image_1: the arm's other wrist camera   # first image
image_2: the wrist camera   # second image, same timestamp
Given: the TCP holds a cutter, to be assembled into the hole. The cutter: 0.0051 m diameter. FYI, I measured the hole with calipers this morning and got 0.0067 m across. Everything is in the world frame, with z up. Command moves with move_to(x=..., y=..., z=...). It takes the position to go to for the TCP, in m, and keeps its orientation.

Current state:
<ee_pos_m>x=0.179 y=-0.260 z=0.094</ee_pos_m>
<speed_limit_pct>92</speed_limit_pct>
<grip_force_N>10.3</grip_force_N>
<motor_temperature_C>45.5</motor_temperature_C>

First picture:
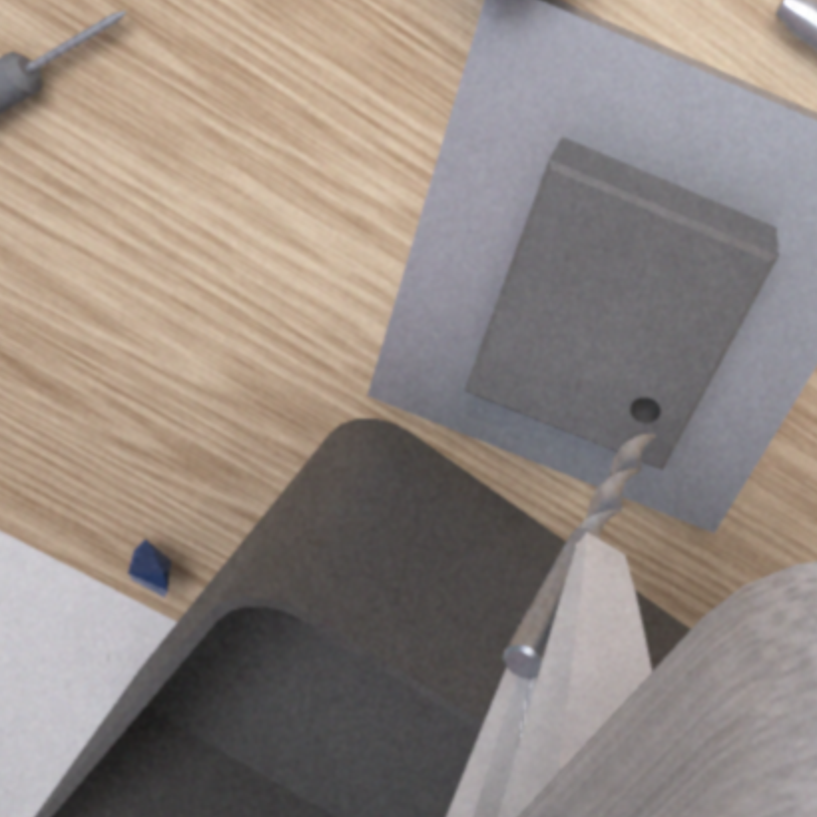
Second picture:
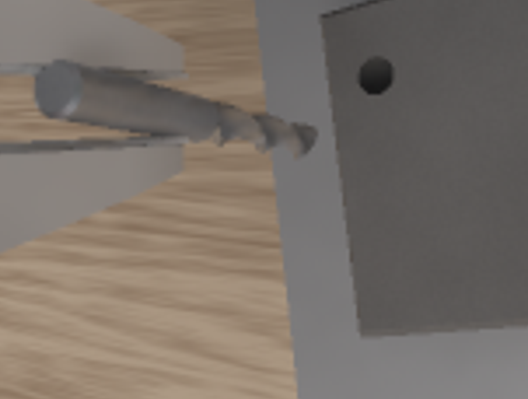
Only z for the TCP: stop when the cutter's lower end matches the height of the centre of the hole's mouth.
move_to(x=0.179, y=-0.260, z=0.061)
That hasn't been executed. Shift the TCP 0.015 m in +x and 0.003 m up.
move_to(x=0.194, y=-0.260, z=0.097)
